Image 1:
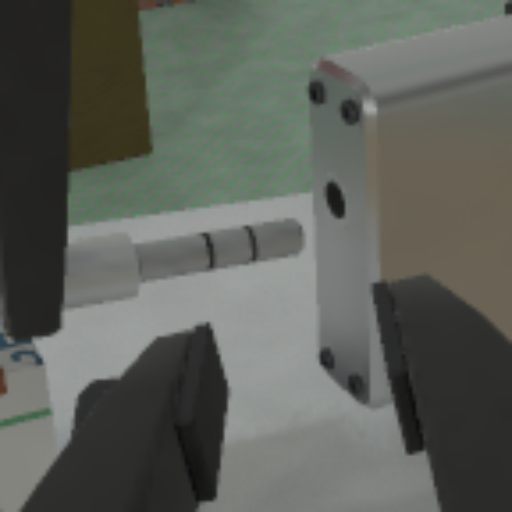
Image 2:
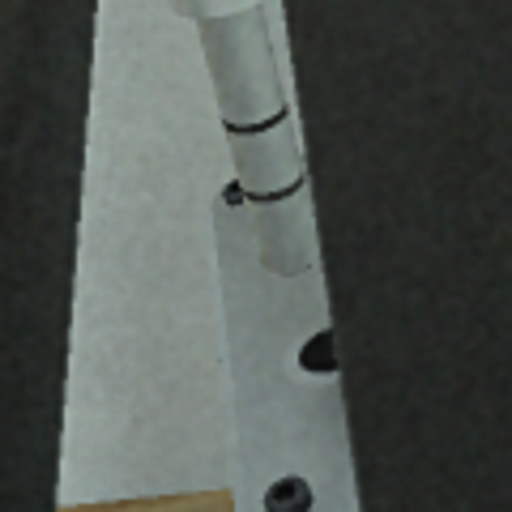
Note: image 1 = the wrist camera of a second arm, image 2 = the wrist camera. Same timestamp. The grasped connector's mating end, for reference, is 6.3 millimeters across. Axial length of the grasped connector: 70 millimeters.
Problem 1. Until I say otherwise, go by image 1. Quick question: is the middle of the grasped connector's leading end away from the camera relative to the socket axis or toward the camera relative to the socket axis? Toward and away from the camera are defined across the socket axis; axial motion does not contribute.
away
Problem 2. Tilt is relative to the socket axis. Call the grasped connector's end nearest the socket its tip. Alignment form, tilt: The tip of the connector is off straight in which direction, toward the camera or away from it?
The tip is off straight by 4° toward the camera.
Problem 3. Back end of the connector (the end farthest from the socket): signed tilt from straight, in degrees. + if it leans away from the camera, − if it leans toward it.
4°
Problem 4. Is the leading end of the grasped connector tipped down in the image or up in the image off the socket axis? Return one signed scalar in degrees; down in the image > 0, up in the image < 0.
6
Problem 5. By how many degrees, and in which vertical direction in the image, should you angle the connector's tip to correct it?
6° up
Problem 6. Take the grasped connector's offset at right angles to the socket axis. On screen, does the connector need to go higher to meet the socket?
Yes
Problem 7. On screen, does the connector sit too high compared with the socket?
No
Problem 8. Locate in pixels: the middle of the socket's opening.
(335, 200)
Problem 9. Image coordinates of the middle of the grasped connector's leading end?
(299, 235)
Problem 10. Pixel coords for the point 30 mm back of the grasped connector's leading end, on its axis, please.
(129, 264)
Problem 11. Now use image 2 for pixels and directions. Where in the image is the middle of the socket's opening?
(331, 350)
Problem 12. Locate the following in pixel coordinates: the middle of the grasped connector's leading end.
(293, 260)
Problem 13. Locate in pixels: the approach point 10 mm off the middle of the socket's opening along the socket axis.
(297, 262)
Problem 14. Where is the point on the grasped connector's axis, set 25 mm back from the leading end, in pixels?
(234, 36)
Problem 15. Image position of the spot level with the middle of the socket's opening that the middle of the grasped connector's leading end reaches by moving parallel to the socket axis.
(318, 326)
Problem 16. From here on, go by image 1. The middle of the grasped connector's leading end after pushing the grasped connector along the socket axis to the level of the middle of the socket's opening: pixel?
(338, 224)
